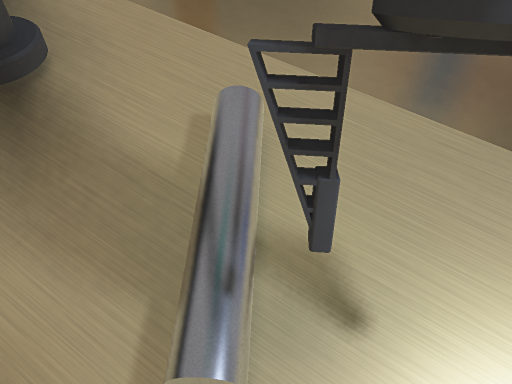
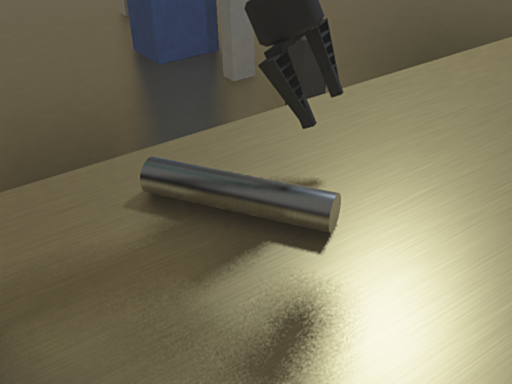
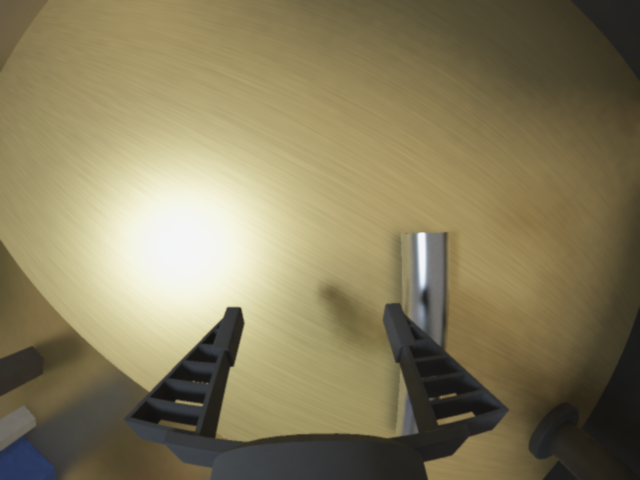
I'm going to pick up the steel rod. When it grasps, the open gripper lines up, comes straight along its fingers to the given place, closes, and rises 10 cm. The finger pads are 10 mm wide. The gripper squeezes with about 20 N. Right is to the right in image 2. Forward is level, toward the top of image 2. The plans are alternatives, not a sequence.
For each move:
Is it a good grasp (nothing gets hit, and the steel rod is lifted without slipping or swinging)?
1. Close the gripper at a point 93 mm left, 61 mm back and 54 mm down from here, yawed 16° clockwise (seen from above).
No.
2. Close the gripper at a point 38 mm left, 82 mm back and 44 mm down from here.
No.
